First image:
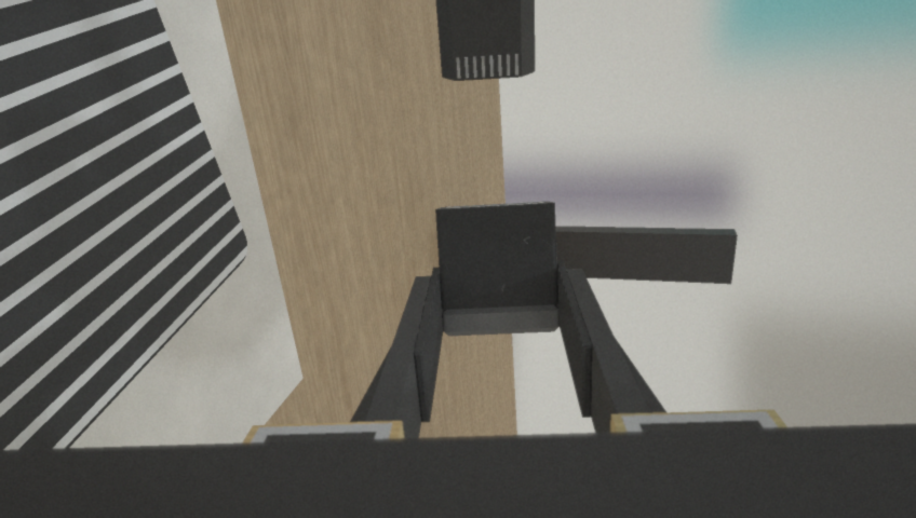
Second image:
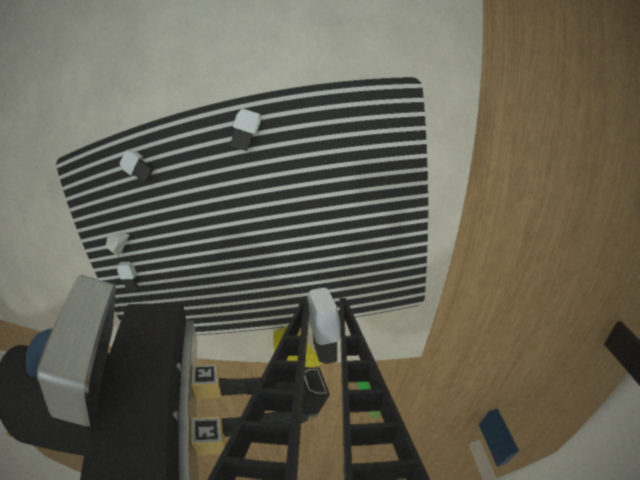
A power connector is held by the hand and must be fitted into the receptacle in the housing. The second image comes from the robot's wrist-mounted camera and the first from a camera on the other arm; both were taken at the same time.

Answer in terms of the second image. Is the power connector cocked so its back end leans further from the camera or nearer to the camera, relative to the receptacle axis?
nearer

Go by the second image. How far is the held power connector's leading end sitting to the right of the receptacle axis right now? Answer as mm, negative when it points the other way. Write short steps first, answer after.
Tip at [324, 352], receptacle at [314, 381]
Gap along the axis ≈ 24.0 mm
Pushed straight in, it lands at [310, 381]
Its miss has a component of 3.7 px to the left
Scale that way ≈ 1.75 px/mm
Offset = 3.7 / 1.75 = 2.1 mm
=> -2.1

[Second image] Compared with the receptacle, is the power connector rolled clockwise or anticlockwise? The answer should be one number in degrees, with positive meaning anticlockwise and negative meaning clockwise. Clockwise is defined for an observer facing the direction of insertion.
-1

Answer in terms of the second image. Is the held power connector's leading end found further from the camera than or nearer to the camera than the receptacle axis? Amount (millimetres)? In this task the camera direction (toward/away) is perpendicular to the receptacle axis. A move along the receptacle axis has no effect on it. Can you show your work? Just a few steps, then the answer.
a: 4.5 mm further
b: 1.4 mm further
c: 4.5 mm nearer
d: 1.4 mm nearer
The second image: tip at [324, 352], receptacle at [314, 381]
The first image: tip at [488, 74], receptacle at [494, 205]
Let g be the gap along the axis, d the offset away from the second image's camera, and s the offset to the right in the second image
s ≈ -2.1 mm
In the second image it looks 16.0 mm out along the axis: 0.71 g + 0.7 d + 0.01 s = 16.0
In the first image it looks 23.9 mm out along the axis: 1.0 g + 0.02 d + 0.02 s = 23.9
Solving: g = 24.0 mm, d = -1.4 mm
=> d

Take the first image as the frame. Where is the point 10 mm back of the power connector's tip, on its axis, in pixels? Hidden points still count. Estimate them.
[485, 15]

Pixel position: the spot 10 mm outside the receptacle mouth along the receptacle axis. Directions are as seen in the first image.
[492, 152]

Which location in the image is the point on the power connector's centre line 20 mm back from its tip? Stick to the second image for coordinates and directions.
[323, 325]

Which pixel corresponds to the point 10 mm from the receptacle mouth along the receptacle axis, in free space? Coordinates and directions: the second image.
[319, 369]

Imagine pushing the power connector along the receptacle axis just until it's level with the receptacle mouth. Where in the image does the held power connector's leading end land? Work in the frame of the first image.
[494, 205]
